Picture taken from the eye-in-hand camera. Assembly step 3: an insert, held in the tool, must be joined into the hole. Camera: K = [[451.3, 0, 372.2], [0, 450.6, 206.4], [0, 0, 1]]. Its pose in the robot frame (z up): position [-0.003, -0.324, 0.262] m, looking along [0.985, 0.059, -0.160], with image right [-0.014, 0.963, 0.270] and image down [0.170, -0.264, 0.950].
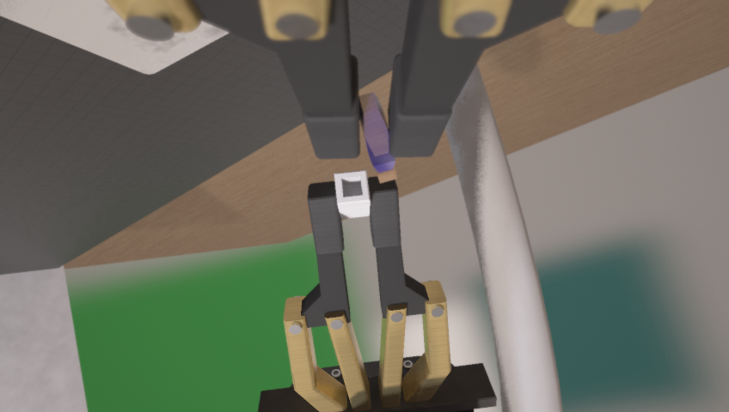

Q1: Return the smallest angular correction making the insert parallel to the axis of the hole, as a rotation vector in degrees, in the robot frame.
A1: [0, 1, -7]
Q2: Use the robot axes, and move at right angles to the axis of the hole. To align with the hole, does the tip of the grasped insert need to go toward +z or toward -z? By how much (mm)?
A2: +z, 0.8 mm
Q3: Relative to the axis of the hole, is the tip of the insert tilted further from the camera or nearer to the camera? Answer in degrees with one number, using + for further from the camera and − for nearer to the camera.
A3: 1.4
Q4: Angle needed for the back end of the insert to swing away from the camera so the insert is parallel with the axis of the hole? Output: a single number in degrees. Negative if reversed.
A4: 1.4
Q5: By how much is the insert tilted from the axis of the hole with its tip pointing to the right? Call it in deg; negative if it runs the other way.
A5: 6.5
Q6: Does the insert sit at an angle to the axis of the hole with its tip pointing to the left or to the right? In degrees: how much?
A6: right, 6.5°
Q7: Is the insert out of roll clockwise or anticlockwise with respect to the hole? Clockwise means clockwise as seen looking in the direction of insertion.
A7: anticlockwise
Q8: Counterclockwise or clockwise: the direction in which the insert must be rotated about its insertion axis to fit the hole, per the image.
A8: clockwise
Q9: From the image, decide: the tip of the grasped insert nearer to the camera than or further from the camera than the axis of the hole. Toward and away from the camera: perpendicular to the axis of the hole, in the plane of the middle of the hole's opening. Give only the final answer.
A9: further
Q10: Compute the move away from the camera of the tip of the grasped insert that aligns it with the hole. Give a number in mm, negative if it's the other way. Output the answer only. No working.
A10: -4.1
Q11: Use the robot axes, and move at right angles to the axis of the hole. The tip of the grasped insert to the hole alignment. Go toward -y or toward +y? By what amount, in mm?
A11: -y, 10.9 mm
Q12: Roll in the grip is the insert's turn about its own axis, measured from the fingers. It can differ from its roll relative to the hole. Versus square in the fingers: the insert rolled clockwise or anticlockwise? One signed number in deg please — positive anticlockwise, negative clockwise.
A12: 12.6
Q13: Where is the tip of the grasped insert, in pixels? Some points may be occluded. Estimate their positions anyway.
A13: (386, 173)
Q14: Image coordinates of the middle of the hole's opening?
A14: (352, 186)
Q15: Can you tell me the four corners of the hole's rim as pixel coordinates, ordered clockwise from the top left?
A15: (341, 178), (360, 176), (362, 195), (343, 197)
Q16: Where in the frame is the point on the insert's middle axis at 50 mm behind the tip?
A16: (369, 104)
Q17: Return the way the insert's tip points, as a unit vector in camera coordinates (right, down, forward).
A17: [0.10, 0.19, 0.98]
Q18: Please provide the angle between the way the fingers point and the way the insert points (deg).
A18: 6.6°
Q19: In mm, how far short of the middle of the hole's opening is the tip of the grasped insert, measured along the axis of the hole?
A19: Can't tell exactly when looking along the axis: roughly 0 to 12 mm. A side view would help.
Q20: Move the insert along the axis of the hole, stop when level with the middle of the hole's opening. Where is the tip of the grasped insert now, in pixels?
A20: (386, 175)
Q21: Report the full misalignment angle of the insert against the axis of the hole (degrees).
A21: 6.6°
